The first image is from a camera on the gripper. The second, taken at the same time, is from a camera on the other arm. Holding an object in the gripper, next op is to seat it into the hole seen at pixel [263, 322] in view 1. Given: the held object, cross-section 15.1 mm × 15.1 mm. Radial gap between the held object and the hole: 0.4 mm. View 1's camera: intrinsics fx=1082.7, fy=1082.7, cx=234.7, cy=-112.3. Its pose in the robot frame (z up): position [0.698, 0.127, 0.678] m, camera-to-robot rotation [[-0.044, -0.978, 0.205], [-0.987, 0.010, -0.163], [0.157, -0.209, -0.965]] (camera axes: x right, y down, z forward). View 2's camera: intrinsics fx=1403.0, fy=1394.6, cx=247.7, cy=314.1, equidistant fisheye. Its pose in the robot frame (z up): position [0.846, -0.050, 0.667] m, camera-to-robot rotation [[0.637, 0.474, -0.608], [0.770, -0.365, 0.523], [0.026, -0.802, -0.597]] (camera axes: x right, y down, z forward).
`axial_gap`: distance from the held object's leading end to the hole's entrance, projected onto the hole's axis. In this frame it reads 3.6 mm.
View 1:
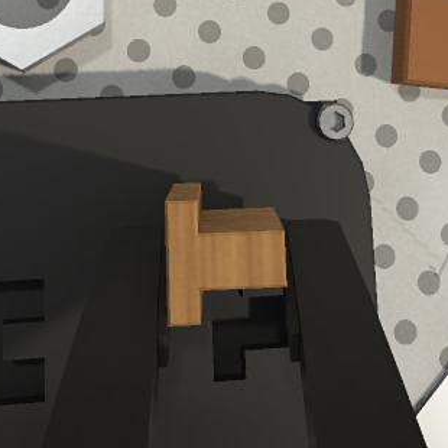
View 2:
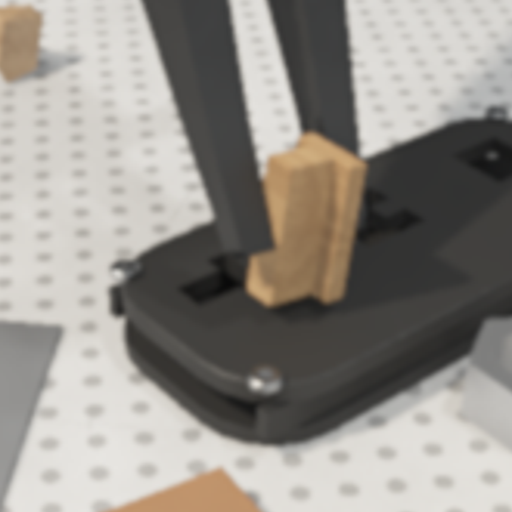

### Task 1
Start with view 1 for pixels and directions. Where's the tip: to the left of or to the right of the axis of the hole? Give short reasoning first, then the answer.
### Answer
Tip at x=225, y=232, hole at x=263, y=322
Gap along the axis ≈ 3.6 mm
Pushed straight in, it lands at x=221, y=230
Its miss has a component of 41.5 px to the left
Scale that way ≈ 6.36 px/mm
Offset = 41.5 / 6.36 = 6.5 mm
Final answer: left
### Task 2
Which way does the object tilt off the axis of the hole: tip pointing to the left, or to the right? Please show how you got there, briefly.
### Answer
Tip at x=225, y=232
20 mm back along its center line: x=225, y=250
If it were straight, that would be at x=246, y=246
The difference has a component of 21.0 px to the left
At about 7.32 px/mm, that's 21.0 / 7.32 = 2.9 mm
Its back end leans asin(2.9 / 20) = 8° that way, so its tip points to the right
Final answer: right
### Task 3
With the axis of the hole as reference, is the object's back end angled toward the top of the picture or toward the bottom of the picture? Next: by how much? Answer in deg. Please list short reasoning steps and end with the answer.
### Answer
Tip at x=225, y=232
20 mm back along its center line: x=225, y=250
If it were straight, that would be at x=246, y=246
The difference has a component of 3.5 px toward the bottom of the picture
At about 7.77 px/mm, that's 3.5 / 7.77 = 0.5 mm
Its back end leans asin(0.5 / 20) = 1° that way, so its tip points toward the top of the picture
Final answer: 1 degree down
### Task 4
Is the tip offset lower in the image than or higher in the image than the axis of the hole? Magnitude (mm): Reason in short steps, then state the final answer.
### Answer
Tip at x=225, y=232, hole at x=263, y=322
Gap along the axis ≈ 3.6 mm
Pushed straight in, it lands at x=221, y=230
Its miss has a component of 93.5 px toward the top of the picture
Scale that way ≈ 6.78 px/mm
Offset = 93.5 / 6.78 = 13.8 mm
Final answer: 13.8 mm higher
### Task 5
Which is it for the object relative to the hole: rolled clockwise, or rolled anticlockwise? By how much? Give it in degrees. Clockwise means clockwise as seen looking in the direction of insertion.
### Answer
0 degrees
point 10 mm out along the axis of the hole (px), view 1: x=275, y=334
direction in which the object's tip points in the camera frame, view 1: [-0.01, 0.19, 0.98]
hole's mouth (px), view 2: x=219, y=283
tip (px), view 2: x=287, y=290
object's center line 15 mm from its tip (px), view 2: x=298, y=223
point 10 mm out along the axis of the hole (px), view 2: x=219, y=242
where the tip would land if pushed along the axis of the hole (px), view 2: x=286, y=305
